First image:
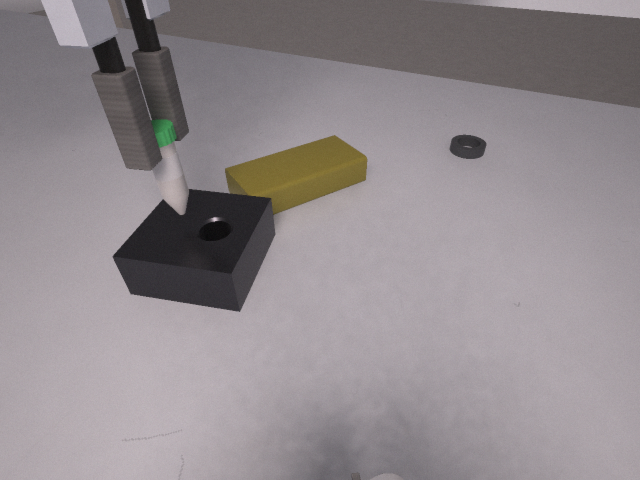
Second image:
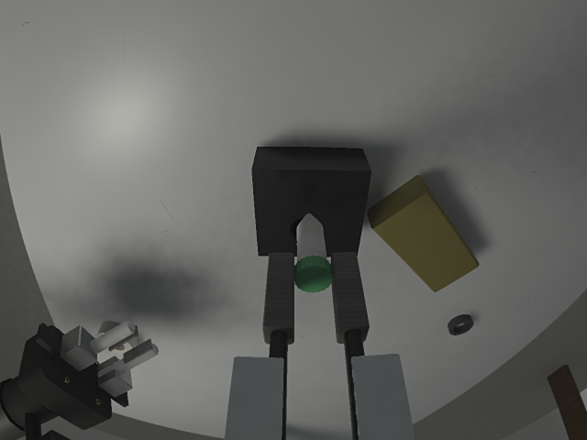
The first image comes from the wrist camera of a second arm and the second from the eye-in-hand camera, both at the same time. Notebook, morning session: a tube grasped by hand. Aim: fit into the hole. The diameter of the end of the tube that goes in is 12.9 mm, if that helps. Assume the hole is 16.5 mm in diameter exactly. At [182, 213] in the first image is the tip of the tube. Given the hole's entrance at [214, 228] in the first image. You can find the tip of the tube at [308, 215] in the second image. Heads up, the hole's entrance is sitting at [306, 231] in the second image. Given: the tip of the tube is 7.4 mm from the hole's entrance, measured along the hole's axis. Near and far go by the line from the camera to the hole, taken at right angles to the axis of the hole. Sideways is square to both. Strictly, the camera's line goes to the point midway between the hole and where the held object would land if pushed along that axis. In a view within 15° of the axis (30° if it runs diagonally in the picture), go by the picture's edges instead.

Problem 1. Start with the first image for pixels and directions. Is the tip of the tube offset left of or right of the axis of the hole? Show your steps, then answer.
Tip at [182, 213], hole at [214, 228]
Gap along the axis ≈ 7.4 mm
Pushed straight in, it lands at [185, 224]
Its miss has a component of 27.0 px left
Scale that way ≈ 2.03 px/mm
Offset = 27.0 / 2.03 = 13.3 mm
Final answer: Left

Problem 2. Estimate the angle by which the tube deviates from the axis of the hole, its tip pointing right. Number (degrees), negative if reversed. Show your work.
Tip at [182, 213]
30 mm back along its center line: [164, 159]
If it were straight, that would be at [166, 160]
The difference has a component of 1.5 px left
At about 2.32 px/mm, that's 1.5 / 2.32 = 0.6 mm
Its rear end leans asin(0.6 / 30) = 1° that way, so its tip points right
Final answer: 1

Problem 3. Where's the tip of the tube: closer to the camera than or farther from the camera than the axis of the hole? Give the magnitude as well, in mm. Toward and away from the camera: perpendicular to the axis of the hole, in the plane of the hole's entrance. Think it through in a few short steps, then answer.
The first image: tip at [182, 213], hole at [214, 228]
The second image: tip at [308, 215], hole at [306, 231]
Let g be the gap along the axis, d the offset away from the first image's camera, and s the offset to the right in the first image
s ≈ -13.3 mm
In the first image it looks 11.3 mm out along the axis: 0.8 g + 0.61 d + 0.02 s = 11.3
In the second image it looks -7.8 mm out along the axis: 0.64 g - 0.39 d + 0.66 s = -7.8
Solving: g = 7.3 mm, d = 9.4 mm
Final answer: 9.4 mm farther

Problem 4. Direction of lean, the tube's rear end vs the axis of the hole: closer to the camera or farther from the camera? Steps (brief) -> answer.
If it were straight, the tube would be seen about 56° from end-on
It's seen about 58° from end-on
Its rear end leans 58 - 56 = 2° farther from the camera, so its tip points closer to the camera
Final answer: Farther
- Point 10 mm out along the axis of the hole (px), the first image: [210, 213]
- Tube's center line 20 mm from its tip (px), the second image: [310, 240]
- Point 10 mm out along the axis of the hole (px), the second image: [307, 242]
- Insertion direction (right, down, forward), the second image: [0.01, -0.61, 0.79]
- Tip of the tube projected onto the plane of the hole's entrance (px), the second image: [308, 207]

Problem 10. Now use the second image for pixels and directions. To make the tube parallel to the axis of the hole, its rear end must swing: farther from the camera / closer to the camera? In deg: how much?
2° farther

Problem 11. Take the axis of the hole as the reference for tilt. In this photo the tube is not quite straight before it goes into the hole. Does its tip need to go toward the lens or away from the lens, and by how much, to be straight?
Toward the lens, 2°
